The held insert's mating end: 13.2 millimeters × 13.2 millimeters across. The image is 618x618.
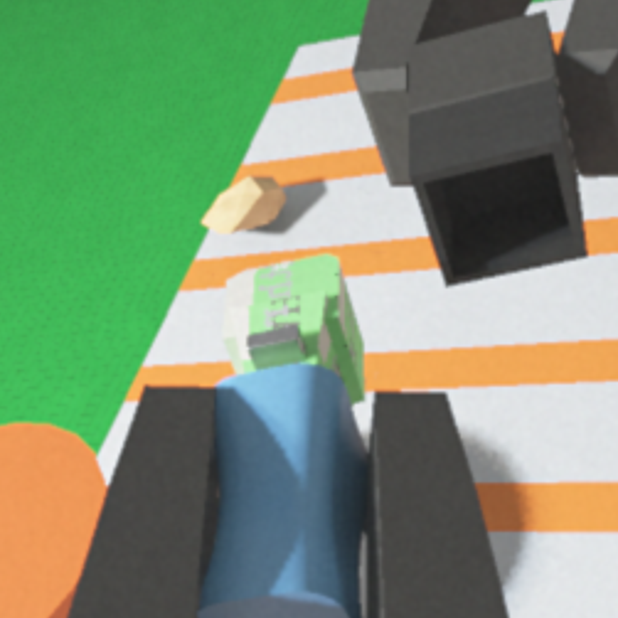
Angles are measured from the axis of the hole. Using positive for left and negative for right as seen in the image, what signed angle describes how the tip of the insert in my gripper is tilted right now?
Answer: 2°

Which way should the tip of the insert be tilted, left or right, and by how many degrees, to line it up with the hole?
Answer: Right, 2 degrees

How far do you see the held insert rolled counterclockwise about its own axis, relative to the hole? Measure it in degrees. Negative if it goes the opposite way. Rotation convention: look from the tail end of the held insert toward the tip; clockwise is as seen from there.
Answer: -3

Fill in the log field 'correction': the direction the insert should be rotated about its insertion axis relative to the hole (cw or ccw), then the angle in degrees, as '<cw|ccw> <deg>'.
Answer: ccw 3

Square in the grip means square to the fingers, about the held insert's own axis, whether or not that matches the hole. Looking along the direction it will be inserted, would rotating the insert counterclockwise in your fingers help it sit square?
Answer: No

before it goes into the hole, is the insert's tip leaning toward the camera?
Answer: no

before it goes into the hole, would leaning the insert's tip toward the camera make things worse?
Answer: no

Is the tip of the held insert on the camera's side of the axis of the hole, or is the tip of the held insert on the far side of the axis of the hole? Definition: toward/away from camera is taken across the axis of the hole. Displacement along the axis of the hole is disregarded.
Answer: far side

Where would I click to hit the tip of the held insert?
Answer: (297, 293)

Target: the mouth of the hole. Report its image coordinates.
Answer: (500, 217)

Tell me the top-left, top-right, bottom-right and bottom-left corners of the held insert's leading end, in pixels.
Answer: (246, 270), (327, 253), (346, 316), (269, 331)

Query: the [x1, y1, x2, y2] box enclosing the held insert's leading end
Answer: [246, 253, 346, 331]

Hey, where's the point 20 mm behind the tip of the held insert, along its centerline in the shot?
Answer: (294, 408)

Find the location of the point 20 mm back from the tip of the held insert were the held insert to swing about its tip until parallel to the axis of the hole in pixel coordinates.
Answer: (287, 413)

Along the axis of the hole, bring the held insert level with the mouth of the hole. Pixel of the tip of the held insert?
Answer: (297, 290)

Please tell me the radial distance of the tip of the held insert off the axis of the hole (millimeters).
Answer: 26
